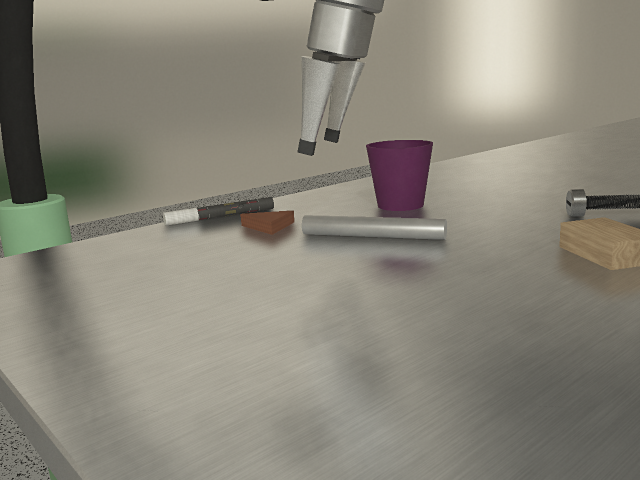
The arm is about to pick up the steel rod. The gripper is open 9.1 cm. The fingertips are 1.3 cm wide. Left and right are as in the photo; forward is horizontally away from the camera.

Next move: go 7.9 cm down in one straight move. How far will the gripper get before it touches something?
All the way
